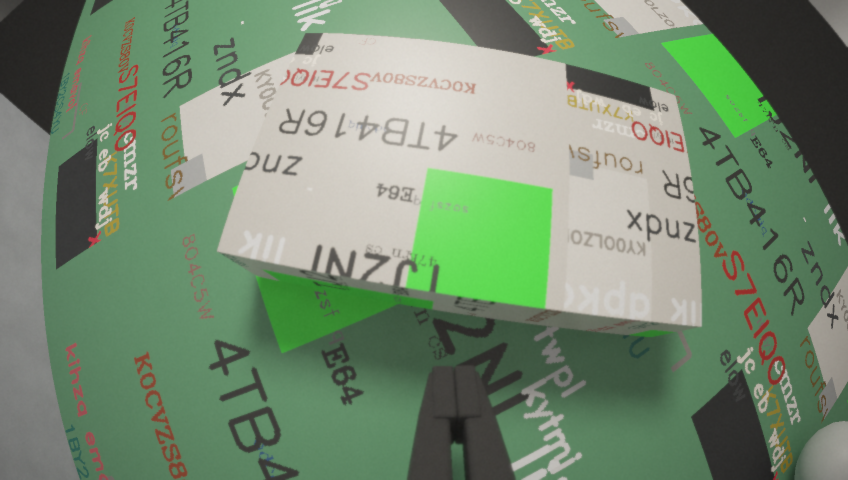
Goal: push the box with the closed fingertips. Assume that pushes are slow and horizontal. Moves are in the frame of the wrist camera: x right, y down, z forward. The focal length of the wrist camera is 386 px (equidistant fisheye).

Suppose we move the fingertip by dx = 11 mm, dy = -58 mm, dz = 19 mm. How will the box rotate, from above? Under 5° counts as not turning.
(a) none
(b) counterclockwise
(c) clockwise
a

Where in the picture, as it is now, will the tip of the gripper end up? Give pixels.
(478, 212)

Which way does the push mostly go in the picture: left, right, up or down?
up

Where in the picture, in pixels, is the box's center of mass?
(481, 174)

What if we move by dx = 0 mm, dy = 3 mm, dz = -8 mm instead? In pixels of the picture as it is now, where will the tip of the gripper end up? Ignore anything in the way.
(454, 400)

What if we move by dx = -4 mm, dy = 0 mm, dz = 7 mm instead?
(439, 375)
